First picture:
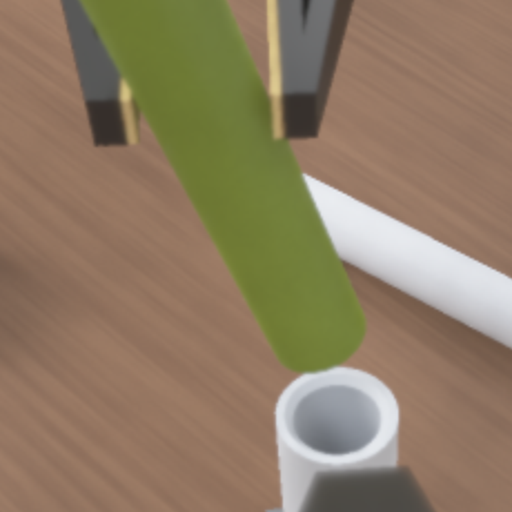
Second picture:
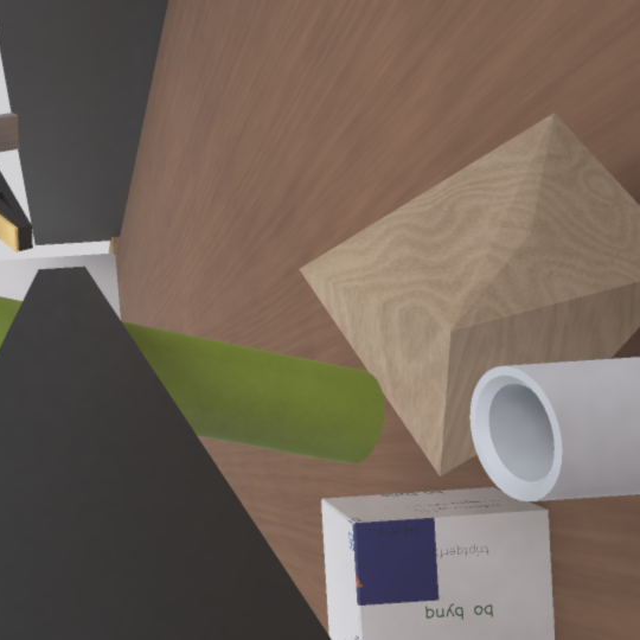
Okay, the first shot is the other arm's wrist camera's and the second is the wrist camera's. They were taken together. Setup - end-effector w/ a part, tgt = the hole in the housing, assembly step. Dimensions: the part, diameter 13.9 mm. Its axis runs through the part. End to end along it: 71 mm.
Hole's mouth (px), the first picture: (337, 414)
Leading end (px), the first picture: (319, 334)
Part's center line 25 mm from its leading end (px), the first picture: (259, 211)
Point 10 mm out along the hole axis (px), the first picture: (336, 372)
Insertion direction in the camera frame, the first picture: [-0.01, 0.55, 0.84]
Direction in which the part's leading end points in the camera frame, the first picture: [0.27, 0.49, 0.83]
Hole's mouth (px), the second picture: (511, 432)
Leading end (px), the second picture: (355, 416)
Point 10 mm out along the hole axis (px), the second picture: (443, 437)
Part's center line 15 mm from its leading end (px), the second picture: (259, 398)
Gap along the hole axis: 22.0 mm
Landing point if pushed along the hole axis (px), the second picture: (503, 407)
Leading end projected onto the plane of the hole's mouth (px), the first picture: (322, 429)
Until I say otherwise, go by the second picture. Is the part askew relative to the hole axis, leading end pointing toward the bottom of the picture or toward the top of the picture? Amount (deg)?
Down, 13°
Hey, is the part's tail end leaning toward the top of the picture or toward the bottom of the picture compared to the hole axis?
Up
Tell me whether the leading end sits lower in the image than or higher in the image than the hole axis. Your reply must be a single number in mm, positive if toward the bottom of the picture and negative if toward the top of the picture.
-3.7
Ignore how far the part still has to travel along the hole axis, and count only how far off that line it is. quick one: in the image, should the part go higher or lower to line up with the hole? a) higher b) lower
b
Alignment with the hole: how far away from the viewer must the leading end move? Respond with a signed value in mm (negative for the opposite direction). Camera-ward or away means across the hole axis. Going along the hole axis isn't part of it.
-0.7
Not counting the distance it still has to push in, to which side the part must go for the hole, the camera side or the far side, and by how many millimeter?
To the camera side, 0.7 mm.
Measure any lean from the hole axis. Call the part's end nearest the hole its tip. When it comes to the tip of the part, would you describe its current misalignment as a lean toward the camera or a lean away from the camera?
Away
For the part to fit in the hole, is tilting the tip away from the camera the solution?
No
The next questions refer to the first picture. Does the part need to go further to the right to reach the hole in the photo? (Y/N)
Y
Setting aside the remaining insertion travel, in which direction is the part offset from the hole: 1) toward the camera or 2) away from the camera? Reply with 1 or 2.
1
